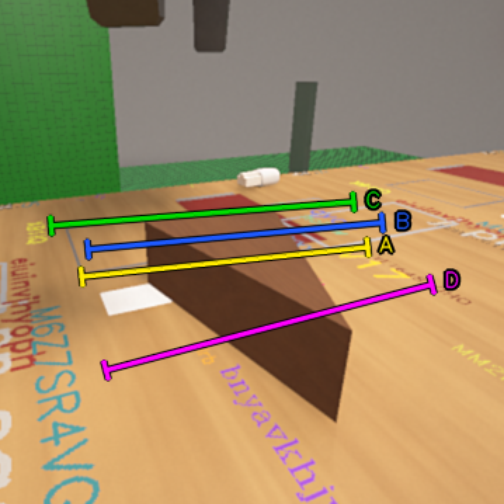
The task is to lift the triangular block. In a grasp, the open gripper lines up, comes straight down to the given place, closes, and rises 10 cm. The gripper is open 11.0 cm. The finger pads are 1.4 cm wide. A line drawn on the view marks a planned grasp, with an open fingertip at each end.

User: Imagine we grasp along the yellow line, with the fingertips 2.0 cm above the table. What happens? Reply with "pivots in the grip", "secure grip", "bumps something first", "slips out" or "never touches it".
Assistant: secure grip
